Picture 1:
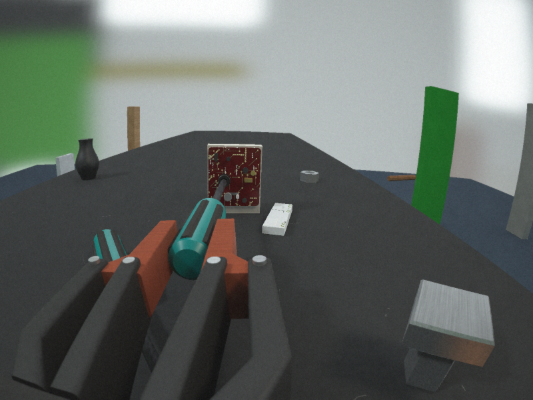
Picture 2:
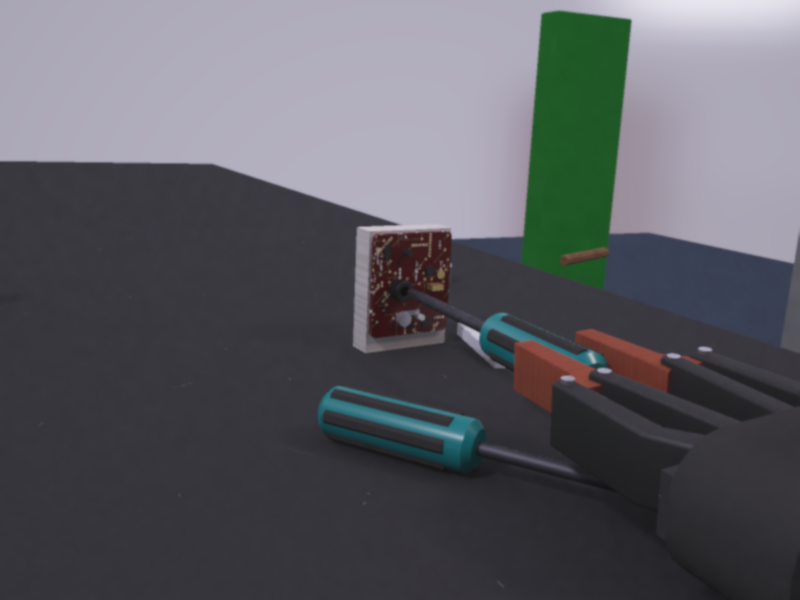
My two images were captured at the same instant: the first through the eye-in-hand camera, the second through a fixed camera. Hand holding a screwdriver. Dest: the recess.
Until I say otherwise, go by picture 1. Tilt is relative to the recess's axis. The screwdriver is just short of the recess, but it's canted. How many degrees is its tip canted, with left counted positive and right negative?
-5°

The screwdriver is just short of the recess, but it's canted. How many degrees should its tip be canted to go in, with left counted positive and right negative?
+5°

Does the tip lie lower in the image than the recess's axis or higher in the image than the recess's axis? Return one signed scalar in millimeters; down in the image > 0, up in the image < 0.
-0.8

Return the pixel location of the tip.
[223, 181]

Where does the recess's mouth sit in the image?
[224, 181]

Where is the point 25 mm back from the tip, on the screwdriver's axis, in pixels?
[220, 188]

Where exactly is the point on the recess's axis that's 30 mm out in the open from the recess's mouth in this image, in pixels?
[223, 189]

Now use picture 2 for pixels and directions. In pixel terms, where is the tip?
[411, 293]

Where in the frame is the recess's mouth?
[405, 291]

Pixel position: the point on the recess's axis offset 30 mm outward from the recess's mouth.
[436, 304]

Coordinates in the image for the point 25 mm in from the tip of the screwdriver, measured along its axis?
[433, 303]

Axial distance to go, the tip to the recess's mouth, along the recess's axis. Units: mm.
6.4 mm

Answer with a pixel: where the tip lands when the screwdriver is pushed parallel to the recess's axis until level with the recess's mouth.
[405, 290]

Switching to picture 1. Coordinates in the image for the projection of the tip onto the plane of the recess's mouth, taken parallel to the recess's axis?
[224, 180]
